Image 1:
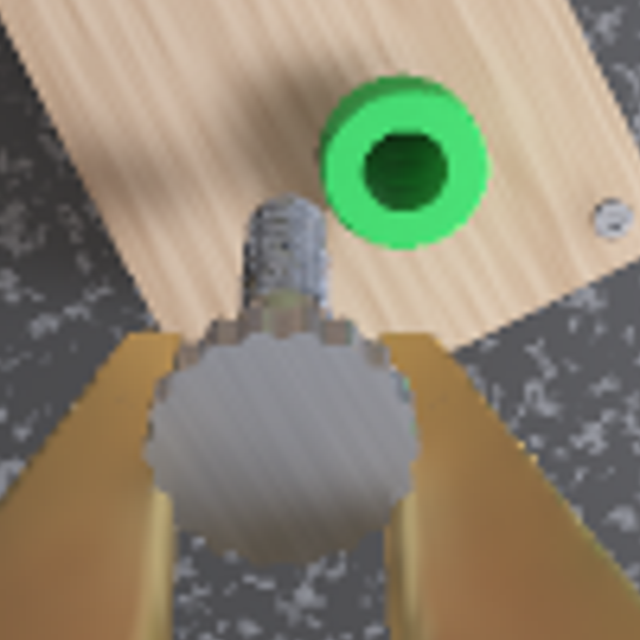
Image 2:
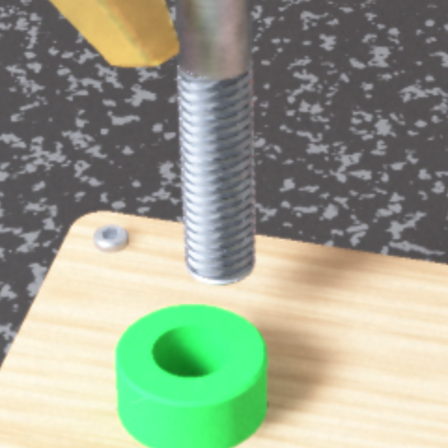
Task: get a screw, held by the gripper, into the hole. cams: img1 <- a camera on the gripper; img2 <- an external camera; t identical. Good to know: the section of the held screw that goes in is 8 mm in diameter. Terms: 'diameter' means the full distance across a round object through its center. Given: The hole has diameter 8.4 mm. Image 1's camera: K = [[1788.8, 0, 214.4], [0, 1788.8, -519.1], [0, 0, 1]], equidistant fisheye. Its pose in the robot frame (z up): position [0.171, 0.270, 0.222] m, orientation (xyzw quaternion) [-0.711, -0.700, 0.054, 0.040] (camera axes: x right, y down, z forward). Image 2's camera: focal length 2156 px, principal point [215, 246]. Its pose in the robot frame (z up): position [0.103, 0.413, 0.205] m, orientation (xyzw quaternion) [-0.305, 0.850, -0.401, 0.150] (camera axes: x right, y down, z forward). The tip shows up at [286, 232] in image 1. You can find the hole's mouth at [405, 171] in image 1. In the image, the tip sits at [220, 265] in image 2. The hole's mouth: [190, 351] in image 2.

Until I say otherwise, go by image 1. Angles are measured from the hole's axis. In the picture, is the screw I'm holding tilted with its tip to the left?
No

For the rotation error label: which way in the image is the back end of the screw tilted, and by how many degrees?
Left, 2°

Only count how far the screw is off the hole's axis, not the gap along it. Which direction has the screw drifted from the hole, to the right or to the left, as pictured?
It has drifted to the left.

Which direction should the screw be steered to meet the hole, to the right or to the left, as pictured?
It should be steered to the right.

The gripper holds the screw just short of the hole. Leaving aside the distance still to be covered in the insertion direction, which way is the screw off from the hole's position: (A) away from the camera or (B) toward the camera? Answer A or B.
A

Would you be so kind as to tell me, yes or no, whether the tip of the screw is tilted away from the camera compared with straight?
No

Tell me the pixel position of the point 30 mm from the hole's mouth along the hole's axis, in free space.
[436, 261]

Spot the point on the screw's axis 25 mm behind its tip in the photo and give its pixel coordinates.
[284, 325]

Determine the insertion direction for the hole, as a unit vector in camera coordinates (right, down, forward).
[0.02, 0.13, 0.99]

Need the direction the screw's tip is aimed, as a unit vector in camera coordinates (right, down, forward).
[0.04, 0.10, 0.99]

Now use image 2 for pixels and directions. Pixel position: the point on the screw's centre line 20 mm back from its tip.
[216, 114]

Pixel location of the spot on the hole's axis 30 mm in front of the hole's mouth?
[185, 123]

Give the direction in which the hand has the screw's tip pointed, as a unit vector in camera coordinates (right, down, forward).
[0.02, 0.80, 0.60]

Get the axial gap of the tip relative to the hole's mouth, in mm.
1.5

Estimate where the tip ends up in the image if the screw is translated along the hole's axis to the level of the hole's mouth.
[220, 276]

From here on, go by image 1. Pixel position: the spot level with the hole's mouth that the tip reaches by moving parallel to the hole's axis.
[286, 228]
